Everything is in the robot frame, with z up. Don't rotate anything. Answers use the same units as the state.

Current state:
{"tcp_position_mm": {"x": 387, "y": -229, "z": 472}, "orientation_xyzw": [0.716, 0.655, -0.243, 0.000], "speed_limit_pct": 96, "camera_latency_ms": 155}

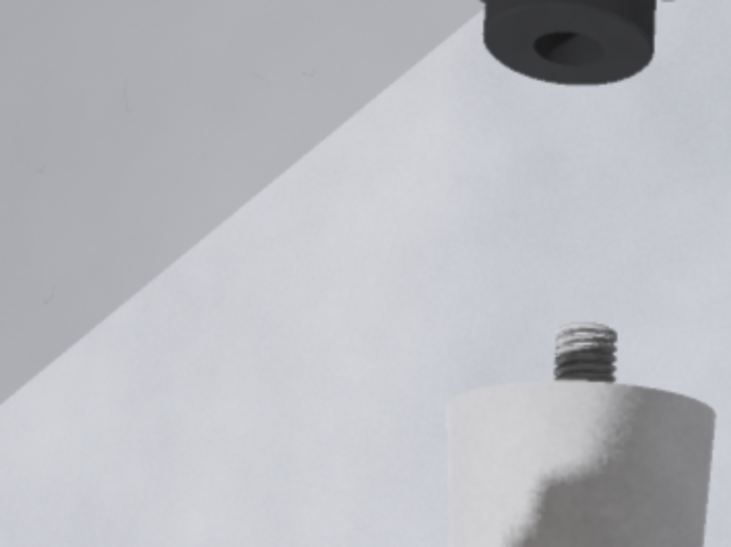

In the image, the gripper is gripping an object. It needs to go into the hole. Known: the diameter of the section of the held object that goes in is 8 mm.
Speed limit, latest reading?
96%
